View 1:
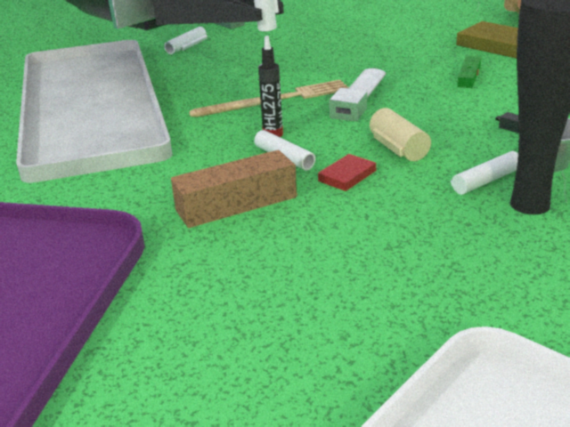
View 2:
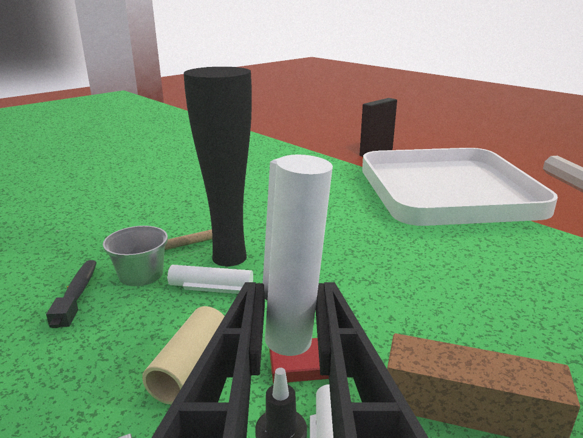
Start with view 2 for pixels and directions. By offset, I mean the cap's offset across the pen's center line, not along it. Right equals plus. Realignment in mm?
-2.0 mm
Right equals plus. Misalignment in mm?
2.0 mm
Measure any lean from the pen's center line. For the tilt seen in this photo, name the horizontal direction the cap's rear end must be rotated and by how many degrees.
Left, 4°
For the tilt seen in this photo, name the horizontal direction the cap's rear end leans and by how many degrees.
Right, 4°
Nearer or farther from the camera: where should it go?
nearer
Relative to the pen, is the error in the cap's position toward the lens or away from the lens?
Away from the lens
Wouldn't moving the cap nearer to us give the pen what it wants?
Yes
